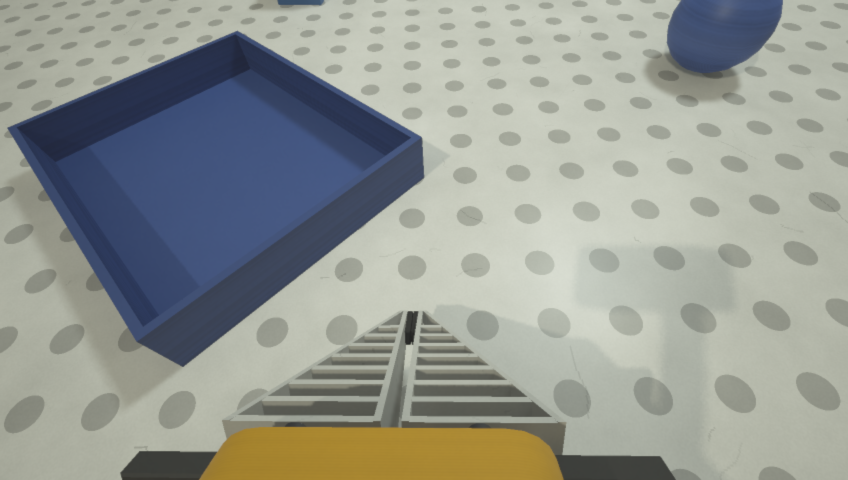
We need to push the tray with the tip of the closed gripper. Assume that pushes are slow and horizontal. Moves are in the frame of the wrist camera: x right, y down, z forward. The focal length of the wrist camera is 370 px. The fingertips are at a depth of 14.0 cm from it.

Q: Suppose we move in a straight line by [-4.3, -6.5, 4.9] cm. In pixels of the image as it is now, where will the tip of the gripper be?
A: [331, 170]

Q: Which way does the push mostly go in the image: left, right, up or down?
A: up

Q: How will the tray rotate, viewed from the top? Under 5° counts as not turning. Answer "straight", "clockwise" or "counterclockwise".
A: counterclockwise
